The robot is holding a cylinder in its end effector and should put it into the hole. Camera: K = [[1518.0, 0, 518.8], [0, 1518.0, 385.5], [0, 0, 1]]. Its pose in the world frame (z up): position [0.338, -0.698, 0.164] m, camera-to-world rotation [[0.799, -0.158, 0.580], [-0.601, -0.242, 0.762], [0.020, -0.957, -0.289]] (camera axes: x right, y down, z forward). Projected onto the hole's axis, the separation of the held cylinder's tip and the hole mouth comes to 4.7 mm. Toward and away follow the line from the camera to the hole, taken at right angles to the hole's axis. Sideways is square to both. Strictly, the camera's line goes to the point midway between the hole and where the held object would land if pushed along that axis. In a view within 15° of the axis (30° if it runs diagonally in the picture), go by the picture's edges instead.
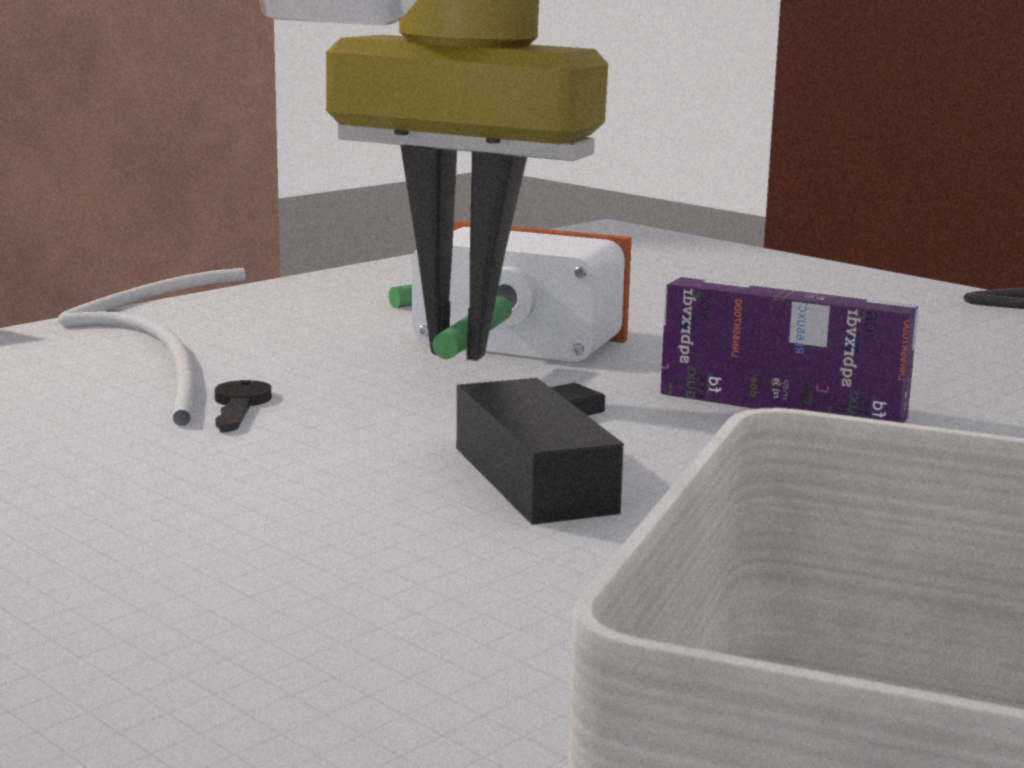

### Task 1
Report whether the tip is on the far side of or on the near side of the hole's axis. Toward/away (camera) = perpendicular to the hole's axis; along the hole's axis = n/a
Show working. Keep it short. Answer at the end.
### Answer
Tip at (500,308), hole at (505,297)
Gap along the axis ≈ 4.7 mm
Pushed straight in, it lands at (504,305)
Its miss has a component of 4.2 px to the far side
Scale that way ≈ 2.31 px/mm
Offset = 4.2 / 2.31 = 1.8 mm
Answer: far side
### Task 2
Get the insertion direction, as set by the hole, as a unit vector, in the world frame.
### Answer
[0.85, 0.53, 0.00]
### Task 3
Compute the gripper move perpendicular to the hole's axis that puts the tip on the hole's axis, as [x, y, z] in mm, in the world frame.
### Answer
[0.0, 0.0, 3.3]
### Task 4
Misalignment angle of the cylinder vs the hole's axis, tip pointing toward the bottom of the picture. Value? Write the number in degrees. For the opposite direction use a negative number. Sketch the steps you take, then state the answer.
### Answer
Tip at (500,308)
50 mm back along its center line: (452,340)
If it were straight, that would be at (449,338)
The difference has a component of 4.0 px toward the bottom of the picture
At about 2.78 px/mm, that's 4.0 / 2.78 = 1.4 mm
Its tail end leans asin(1.4 / 50) = 2° that way, so its tip points toward the top of the picture
Answer: -2
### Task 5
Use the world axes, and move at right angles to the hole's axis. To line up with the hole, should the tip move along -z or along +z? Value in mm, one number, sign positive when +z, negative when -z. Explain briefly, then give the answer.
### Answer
Move toward the bottom of the picture ≈ -2.7 mm, along [0.29, -0.47, -0.83]
Move to the far side ≈ -1.8 mm, along [-0.44, 0.70, -0.56]
z: -2.7 × -0.83 + -1.8 × -0.56 = 3.2 mm
Answer: +3.2
